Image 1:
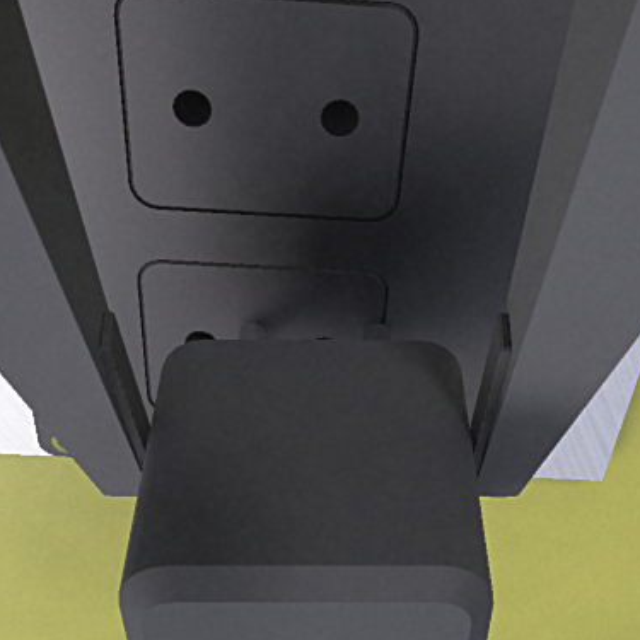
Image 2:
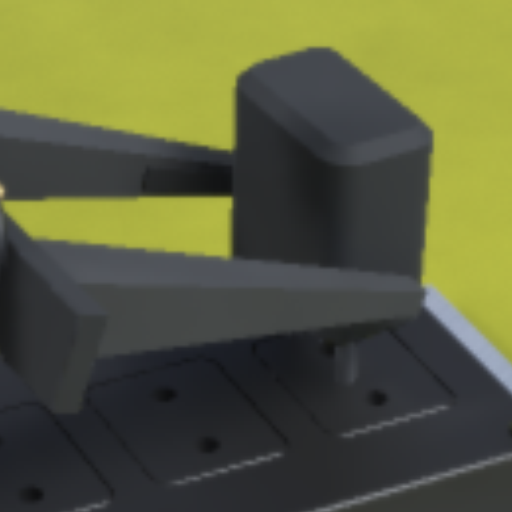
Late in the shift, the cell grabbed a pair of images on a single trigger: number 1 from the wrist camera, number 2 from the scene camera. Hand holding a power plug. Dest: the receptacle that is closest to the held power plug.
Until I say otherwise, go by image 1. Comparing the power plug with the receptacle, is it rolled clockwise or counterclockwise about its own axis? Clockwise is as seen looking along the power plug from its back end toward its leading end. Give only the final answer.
Counterclockwise
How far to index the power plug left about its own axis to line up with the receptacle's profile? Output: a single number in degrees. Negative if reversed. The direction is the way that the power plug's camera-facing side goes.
-3
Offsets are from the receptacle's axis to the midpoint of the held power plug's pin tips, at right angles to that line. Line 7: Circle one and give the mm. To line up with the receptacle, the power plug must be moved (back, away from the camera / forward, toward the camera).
Back, away from the camera, 3 mm
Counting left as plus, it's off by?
-8 mm
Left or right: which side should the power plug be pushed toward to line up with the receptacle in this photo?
left
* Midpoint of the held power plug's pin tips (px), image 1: (314, 333)
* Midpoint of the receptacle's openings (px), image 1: (262, 347)
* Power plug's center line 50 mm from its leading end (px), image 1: (308, 587)
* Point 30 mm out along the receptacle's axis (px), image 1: (251, 484)
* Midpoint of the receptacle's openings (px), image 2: (352, 373)
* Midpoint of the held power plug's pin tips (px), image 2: (319, 356)
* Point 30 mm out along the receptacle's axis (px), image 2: (360, 245)
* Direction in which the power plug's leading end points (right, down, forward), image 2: [-0.02, 0.77, 0.64]
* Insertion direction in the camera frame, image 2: [-0.02, 0.77, 0.64]
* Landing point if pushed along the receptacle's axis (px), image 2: (319, 357)
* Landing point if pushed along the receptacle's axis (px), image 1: (314, 332)
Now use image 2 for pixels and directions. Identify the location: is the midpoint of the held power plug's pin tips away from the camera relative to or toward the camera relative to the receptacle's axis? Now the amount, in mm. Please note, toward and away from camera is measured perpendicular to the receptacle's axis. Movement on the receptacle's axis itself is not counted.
Away, 5 mm
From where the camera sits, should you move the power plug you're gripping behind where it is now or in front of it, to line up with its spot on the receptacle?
In front
